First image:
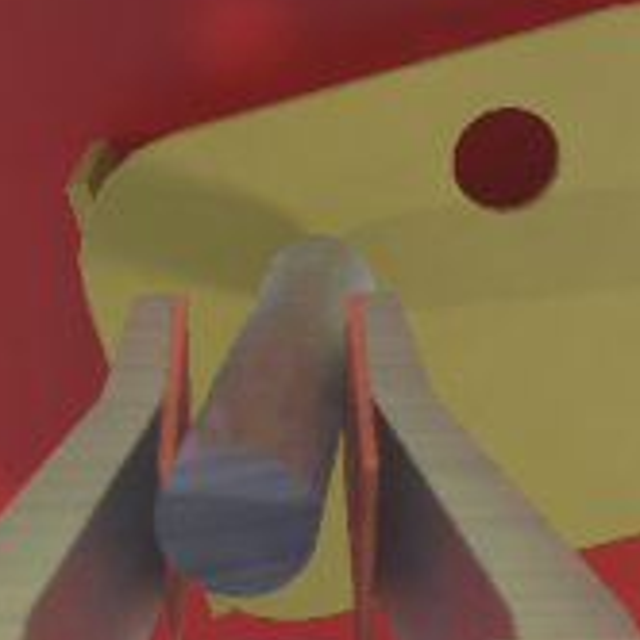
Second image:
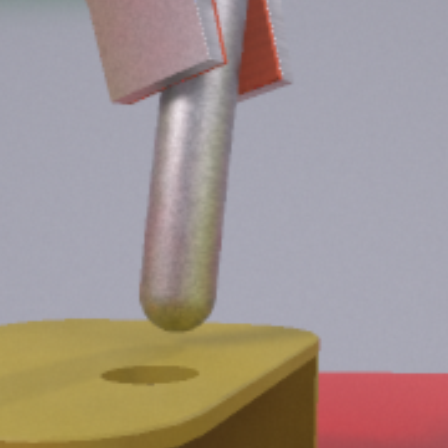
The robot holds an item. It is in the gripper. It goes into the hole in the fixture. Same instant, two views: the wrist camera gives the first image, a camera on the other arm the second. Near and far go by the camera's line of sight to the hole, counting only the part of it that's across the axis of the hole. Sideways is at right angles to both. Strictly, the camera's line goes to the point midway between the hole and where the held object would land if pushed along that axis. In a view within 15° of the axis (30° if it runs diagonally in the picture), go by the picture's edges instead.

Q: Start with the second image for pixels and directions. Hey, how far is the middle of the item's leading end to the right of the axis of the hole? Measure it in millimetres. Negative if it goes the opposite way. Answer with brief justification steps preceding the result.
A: Tip at (174, 331), hole at (150, 374)
Gap along the axis ≈ 2.4 mm
Pushed straight in, it lands at (174, 344)
Its miss has a component of 24.7 px right
Scale that way ≈ 5.86 px/mm
Offset = 24.7 / 5.86 = 4.2 mm
Final answer: +4.2
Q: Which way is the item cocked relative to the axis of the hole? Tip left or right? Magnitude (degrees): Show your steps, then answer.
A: Tip at (174, 331)
30 mm back along its center line: (189, 173)
If it were straight, that would be at (173, 171)
The difference has a component of 16.5 px right
At about 5.38 px/mm, that's 16.5 / 5.38 = 3.1 mm
Its back end leans asin(3.1 / 30) = 6° that way, so its tip points left
Final answer: left, 6 degrees
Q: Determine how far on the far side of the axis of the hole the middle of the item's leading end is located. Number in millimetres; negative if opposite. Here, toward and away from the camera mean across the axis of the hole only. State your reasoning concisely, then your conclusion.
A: The second image: tip at (174, 331), hole at (150, 374)
The first image: tip at (324, 274), hole at (506, 161)
Let g be the gap along the axis, d the offset away from the second image's camera, and s the offset to the right in the second image
s ≈ 4.2 mm
In the second image it looks 7.8 mm out along the axis: 0.98 g + 0.19 d = 7.8
In the first image it looks -29.5 mm across the axis (right is positive): -1.0 d - 0.06 s = -29.5
Solving: g = 2.3 mm, d = 29.2 mm
Final answer: +29.2
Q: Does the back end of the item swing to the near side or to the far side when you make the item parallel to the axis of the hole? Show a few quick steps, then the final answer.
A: If it were straight, the item would be seen about 82° from end-on
It's seen about 87° from end-on
Its back end leans 87 - 82 = 5° to the far side, so its tip points to the near side
Final answer: near side
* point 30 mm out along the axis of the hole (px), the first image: (544, 214)
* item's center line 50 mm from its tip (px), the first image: (282, 391)
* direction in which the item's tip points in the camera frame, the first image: [0.11, -0.29, 0.95]
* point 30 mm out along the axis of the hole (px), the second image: (147, 175)
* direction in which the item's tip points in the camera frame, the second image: [-0.10, 0.98, 0.15]
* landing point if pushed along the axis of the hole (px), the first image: (323, 269)
